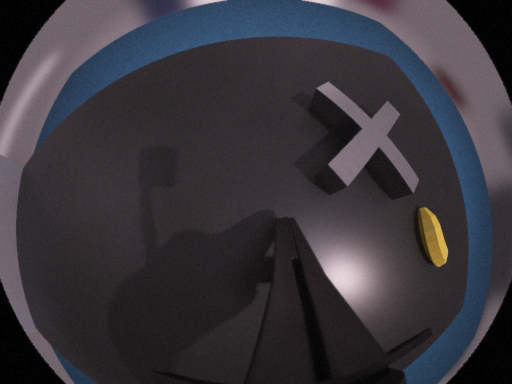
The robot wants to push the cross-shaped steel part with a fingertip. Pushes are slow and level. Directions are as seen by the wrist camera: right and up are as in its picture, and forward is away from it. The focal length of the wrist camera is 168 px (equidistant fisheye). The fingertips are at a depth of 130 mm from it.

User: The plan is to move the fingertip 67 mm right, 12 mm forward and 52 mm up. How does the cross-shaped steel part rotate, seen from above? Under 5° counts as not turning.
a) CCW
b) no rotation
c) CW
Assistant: b
